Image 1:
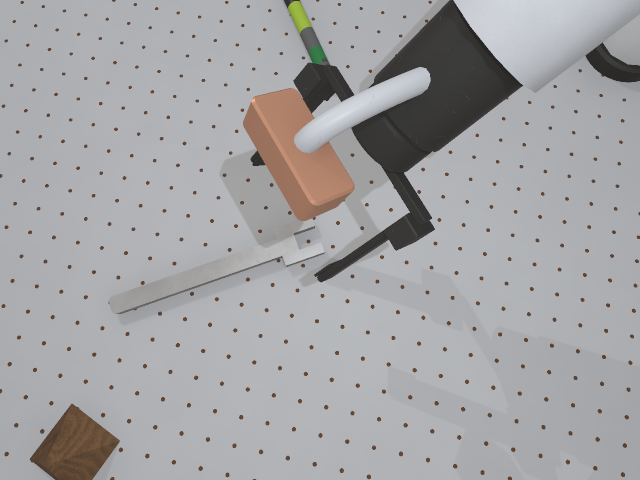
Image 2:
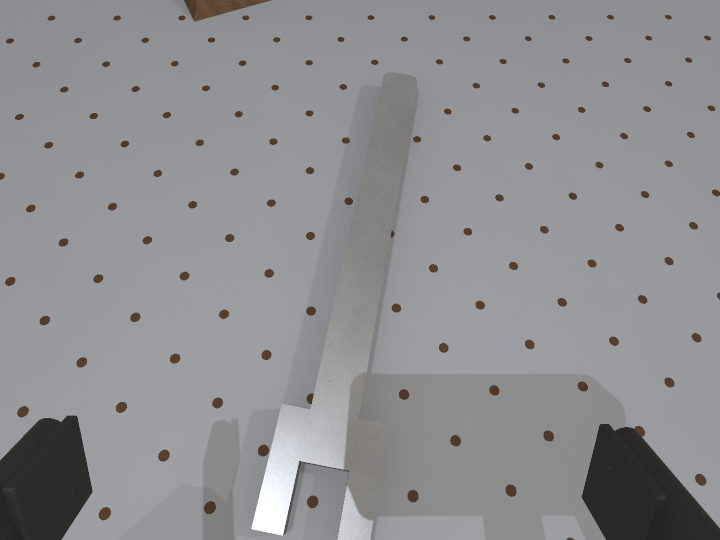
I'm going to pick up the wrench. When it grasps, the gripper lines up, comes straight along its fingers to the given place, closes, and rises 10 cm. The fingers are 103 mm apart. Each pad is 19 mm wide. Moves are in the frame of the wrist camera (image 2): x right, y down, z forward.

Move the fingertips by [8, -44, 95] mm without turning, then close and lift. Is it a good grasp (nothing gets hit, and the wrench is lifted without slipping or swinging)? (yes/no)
yes

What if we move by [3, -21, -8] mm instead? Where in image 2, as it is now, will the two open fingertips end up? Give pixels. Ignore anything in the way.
[79, 355] and [627, 366]

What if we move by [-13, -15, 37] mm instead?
[114, 349] and [480, 356]

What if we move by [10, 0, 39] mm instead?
[200, 400] and [557, 406]
